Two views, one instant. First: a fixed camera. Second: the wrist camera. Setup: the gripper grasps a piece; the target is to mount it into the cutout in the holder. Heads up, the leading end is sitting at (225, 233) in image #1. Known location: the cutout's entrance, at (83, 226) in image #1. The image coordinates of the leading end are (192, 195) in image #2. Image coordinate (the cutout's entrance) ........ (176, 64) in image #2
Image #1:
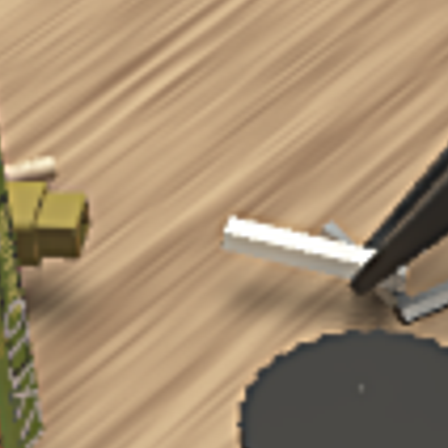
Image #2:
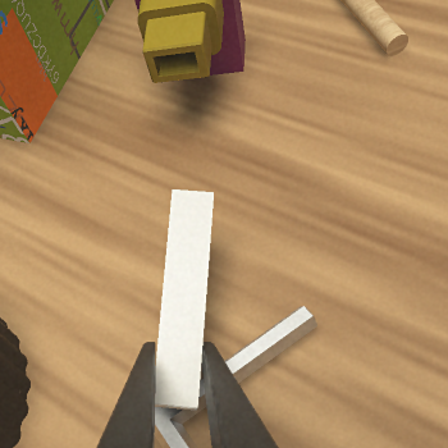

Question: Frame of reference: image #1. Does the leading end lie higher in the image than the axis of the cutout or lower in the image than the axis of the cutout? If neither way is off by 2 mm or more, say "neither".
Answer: neither

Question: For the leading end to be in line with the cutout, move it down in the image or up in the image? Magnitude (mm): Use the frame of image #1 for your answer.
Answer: 0 mm

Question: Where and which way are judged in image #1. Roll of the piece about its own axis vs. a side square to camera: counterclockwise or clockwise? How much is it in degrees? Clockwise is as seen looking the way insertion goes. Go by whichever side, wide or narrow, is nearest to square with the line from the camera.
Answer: Unclear from this view: somewhere between 16° counterclockwise and 71° counterclockwise. A closer look or another angle would help.

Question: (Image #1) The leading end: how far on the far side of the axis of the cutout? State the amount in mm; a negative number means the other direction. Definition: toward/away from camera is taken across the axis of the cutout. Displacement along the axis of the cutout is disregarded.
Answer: 6

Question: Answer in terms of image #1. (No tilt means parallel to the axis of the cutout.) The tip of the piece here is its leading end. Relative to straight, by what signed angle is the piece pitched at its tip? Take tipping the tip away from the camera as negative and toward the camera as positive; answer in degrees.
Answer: +5°

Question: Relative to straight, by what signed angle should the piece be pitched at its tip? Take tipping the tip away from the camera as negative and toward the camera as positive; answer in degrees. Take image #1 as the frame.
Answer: -5°

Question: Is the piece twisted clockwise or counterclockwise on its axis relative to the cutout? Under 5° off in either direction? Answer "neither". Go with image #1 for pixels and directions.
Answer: clockwise
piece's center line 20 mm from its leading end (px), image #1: (317, 254)
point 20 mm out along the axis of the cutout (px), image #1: (174, 229)
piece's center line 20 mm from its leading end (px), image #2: (184, 298)
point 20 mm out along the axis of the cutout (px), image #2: (167, 140)
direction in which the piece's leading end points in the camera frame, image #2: [0.09, -0.97, 0.24]
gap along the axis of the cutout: 30 mm
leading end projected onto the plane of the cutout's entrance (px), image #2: (203, 77)
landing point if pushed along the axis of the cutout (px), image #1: (90, 228)
